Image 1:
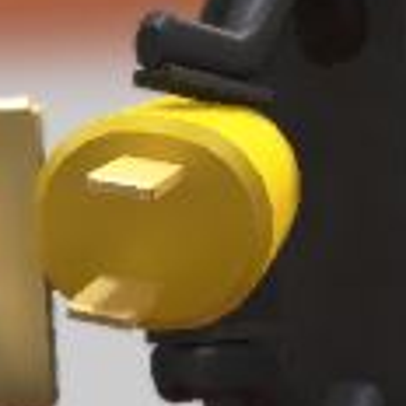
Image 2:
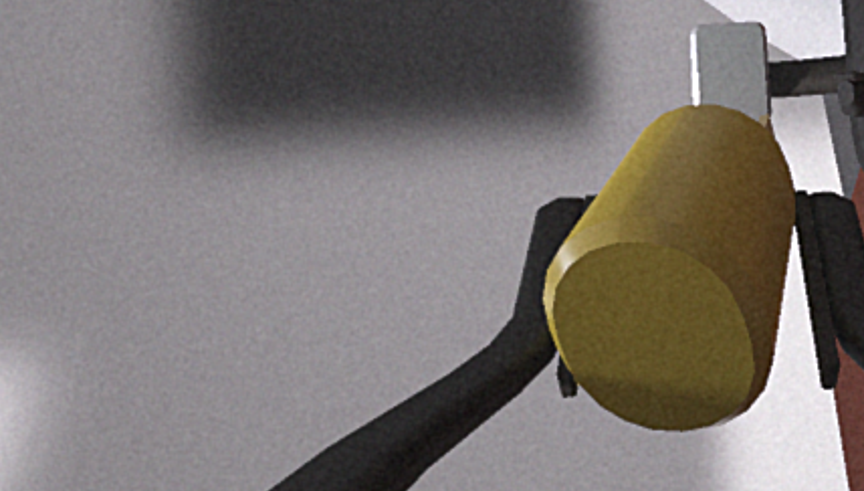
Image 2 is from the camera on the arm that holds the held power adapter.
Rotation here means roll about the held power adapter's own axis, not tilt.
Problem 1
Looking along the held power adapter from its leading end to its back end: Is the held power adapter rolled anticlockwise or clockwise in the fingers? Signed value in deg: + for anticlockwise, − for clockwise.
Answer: -15
